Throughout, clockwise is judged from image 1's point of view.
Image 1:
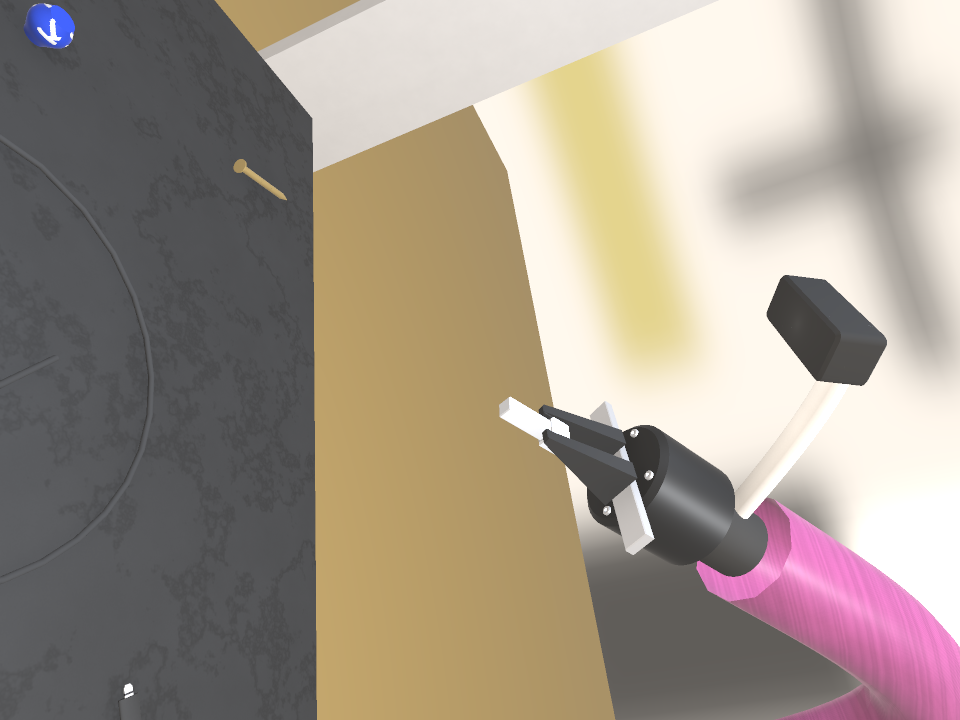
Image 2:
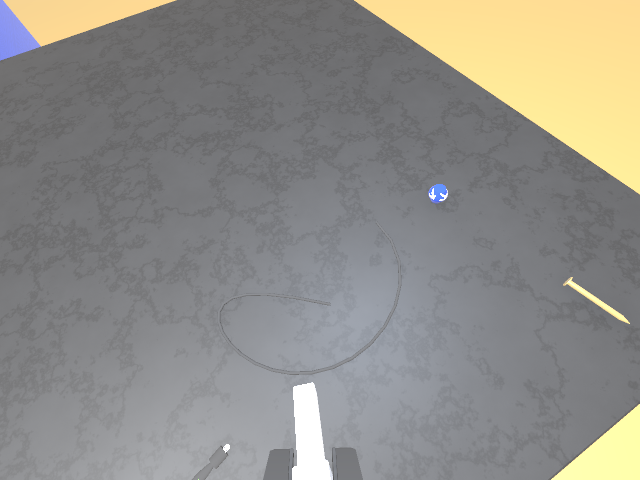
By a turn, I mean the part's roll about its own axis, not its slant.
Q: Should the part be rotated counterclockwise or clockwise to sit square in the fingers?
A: counterclockwise
